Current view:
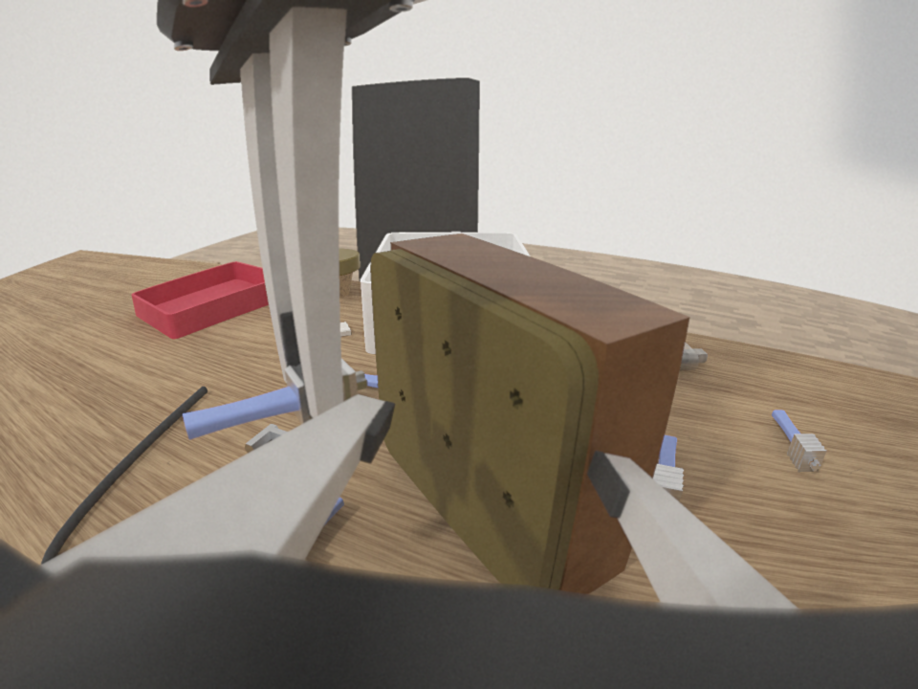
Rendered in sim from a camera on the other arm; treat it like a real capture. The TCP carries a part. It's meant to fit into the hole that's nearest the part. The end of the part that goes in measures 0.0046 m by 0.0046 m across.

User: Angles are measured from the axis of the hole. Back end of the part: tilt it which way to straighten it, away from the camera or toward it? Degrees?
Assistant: Away from the camera, 2.7°

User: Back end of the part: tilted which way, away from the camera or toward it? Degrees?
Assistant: Toward the camera, 2.7°

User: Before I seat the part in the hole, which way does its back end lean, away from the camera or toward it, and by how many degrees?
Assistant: Toward the camera, by 2.7 degrees.

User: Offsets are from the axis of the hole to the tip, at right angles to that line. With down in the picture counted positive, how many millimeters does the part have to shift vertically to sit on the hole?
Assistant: -2 mm

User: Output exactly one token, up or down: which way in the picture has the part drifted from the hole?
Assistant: down

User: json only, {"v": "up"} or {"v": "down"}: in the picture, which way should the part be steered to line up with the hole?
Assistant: {"v": "up"}

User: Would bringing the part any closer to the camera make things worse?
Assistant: No
